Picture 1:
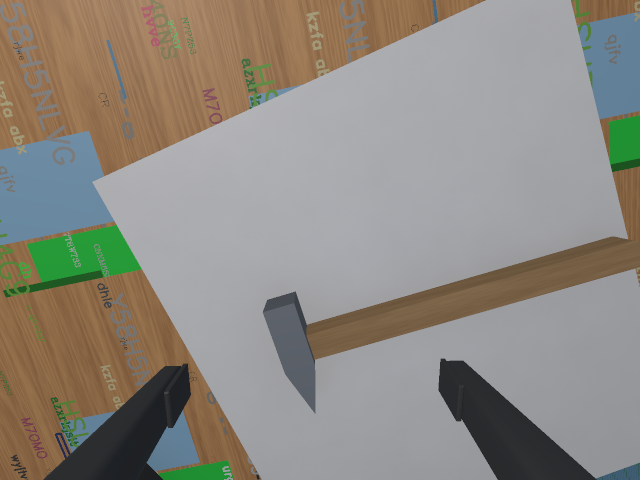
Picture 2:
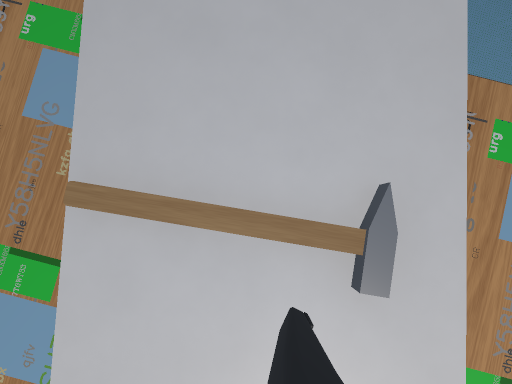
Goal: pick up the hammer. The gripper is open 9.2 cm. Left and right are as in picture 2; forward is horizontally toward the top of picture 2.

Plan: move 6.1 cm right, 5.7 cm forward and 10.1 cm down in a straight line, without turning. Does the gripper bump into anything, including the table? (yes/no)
no
